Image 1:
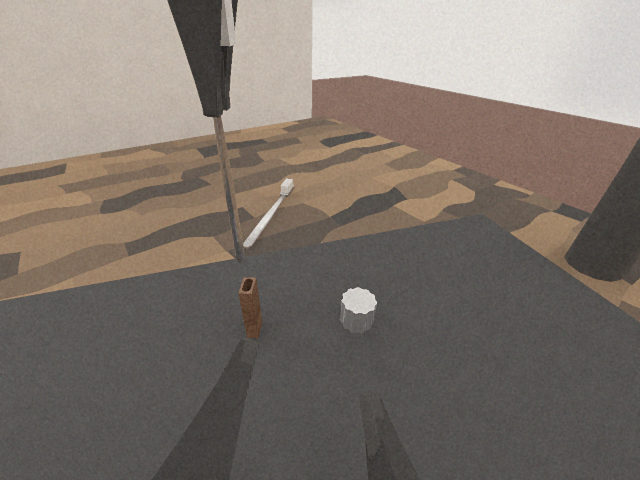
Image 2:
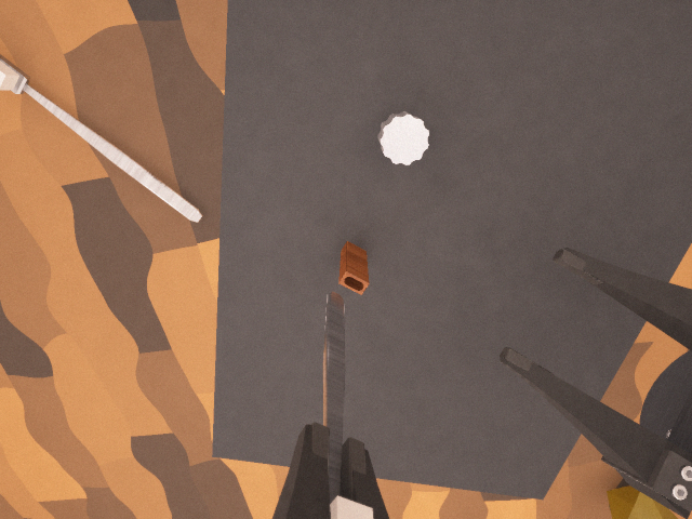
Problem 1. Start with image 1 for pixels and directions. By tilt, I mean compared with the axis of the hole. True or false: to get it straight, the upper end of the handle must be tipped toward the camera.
False

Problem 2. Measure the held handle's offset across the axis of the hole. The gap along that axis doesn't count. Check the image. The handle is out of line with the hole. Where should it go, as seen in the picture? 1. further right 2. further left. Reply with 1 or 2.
1

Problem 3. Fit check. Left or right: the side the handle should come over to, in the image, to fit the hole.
Right

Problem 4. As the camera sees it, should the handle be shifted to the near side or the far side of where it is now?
the near side

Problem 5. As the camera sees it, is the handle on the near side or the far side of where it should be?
the far side
